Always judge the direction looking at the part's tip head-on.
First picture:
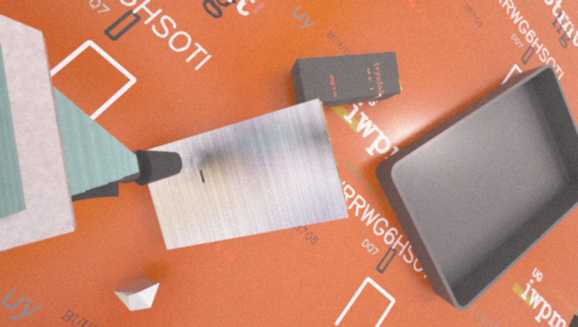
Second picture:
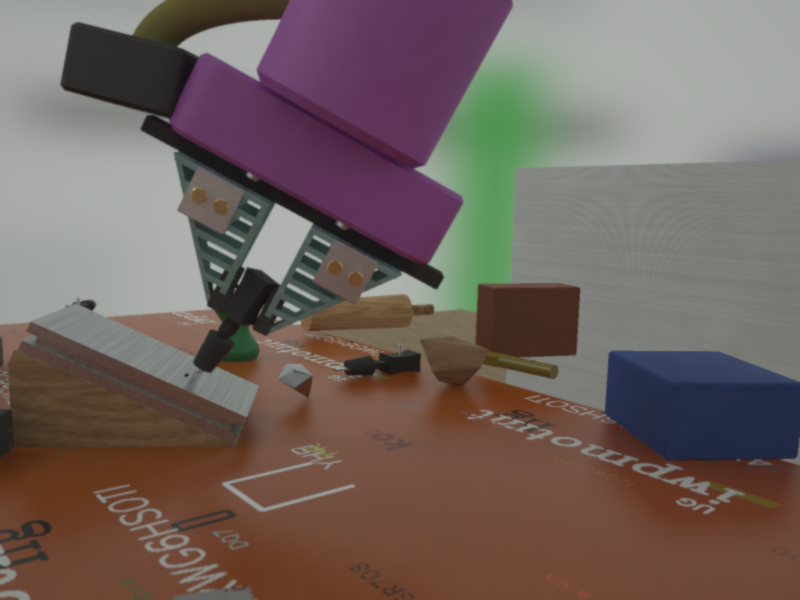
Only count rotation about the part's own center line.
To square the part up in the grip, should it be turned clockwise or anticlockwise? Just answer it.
clockwise
